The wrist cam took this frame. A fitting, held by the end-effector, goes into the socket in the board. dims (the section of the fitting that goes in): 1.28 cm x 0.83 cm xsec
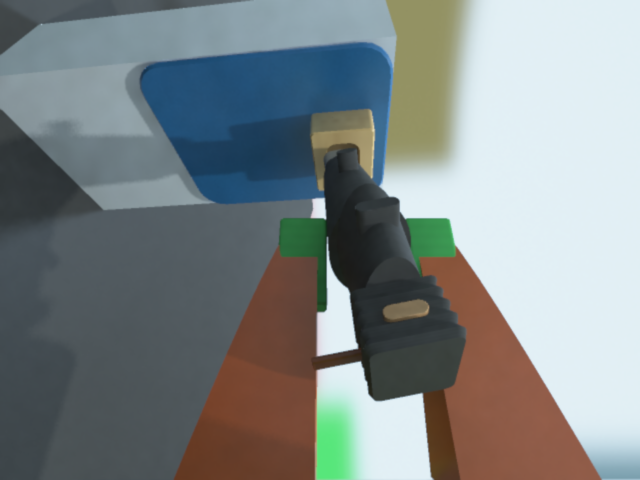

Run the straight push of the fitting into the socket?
No. Swing the fitting's tail end 8 deg left and 16 deg to the far side, pivoting on its leading end. Turn it 2 deg clockwise, as seen from its tail end. Move the fitting 1.6 mm right. Then slide it straight in.

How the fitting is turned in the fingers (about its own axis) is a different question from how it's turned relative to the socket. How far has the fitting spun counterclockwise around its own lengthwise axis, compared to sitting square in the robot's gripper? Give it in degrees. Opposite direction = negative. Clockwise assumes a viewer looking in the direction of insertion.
9

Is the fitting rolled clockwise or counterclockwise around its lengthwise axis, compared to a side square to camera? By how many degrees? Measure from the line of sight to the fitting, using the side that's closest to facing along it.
Clockwise, 13 deg
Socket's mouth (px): (343, 163)
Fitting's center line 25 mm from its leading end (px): (355, 213)
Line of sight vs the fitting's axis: 27 deg
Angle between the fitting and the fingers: 26 deg
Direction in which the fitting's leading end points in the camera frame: [-0.12, -0.63, 0.77]
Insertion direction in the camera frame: [0.00, -0.82, 0.57]
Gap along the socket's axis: 2.6 mm
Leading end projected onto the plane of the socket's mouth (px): (338, 163)
